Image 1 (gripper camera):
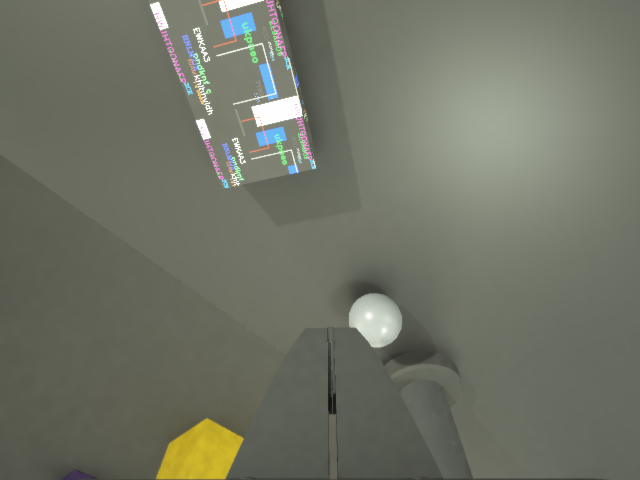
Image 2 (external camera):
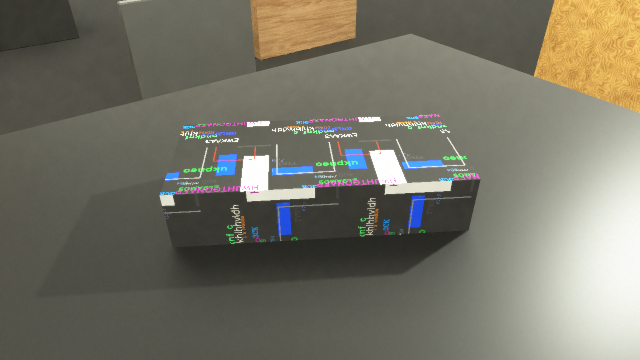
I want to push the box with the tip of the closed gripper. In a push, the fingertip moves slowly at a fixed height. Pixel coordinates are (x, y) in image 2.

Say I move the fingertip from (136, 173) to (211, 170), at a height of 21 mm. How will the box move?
It slides along with almost no turn.

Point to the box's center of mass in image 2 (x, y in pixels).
(318, 174)
